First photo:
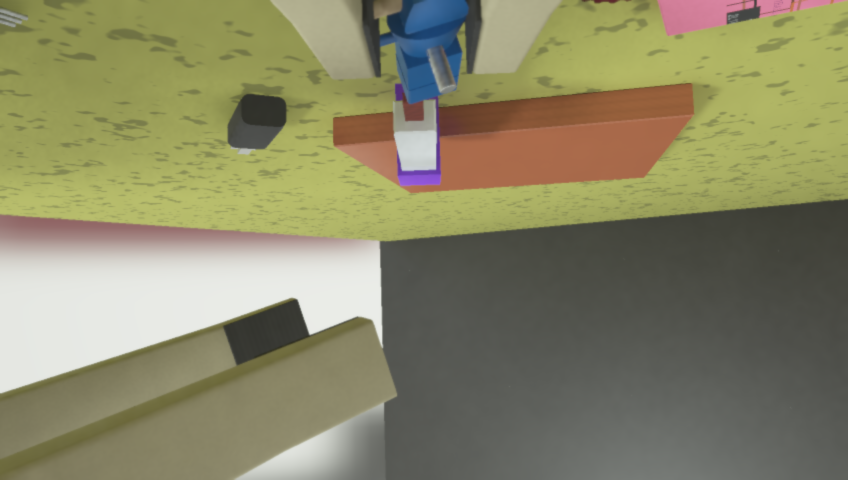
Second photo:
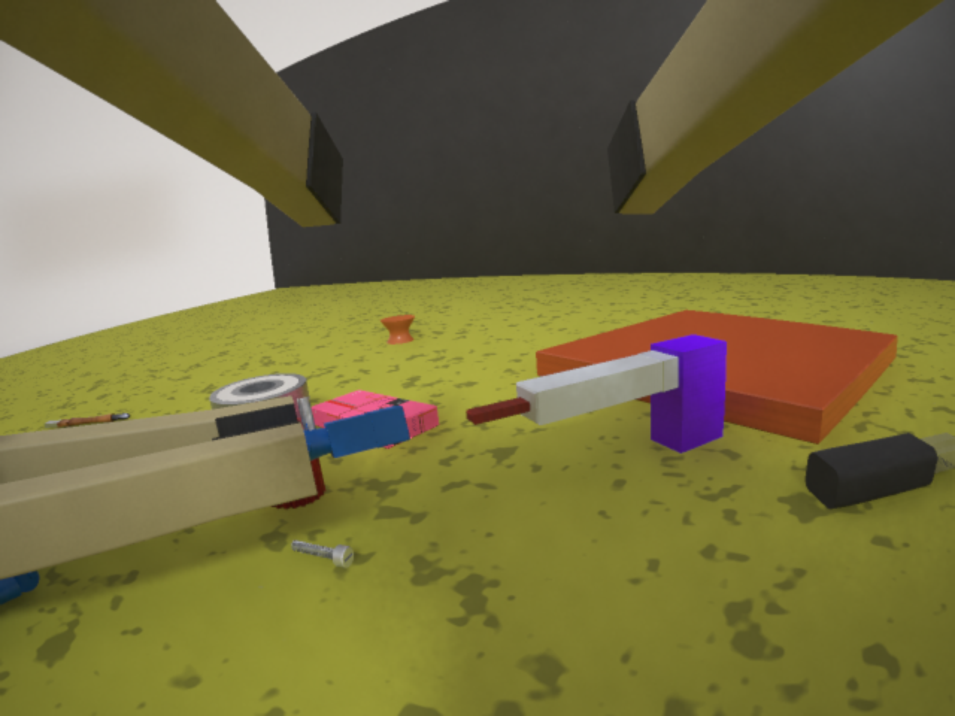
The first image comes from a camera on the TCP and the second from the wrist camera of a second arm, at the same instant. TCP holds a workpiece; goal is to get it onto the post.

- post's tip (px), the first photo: (412, 97)
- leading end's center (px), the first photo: (426, 79)
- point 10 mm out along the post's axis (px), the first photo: (411, 84)
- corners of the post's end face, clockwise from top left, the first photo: (403, 93), (421, 92), (421, 100), (404, 101)
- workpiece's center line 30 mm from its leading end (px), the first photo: (428, 16)
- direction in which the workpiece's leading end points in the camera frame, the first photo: [-0.01, 0.11, 0.99]
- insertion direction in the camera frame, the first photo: [0.01, 0.08, 1.00]
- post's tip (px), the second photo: (469, 417)
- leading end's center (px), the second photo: (402, 422)
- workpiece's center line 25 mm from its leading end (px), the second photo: (311, 444)
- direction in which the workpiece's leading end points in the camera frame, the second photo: [0.91, -0.21, 0.35]
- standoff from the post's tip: 17.9 mm
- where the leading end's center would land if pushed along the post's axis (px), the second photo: (463, 408)
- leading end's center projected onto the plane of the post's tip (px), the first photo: (427, 102)
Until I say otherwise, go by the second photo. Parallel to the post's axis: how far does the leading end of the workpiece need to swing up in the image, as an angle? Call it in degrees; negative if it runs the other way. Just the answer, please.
-1
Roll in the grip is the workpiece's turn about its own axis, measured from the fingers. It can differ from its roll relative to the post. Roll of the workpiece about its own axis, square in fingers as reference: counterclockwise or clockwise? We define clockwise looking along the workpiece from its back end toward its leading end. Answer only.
counterclockwise
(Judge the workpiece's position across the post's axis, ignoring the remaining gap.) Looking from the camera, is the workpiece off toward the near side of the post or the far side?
Far side
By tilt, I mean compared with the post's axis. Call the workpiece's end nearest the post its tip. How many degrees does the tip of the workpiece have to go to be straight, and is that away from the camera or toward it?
2°, away from the camera
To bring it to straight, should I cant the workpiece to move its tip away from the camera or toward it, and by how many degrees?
Tip away from the camera, 2°
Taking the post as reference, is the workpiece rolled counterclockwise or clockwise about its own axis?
counterclockwise
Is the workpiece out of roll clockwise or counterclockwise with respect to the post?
counterclockwise
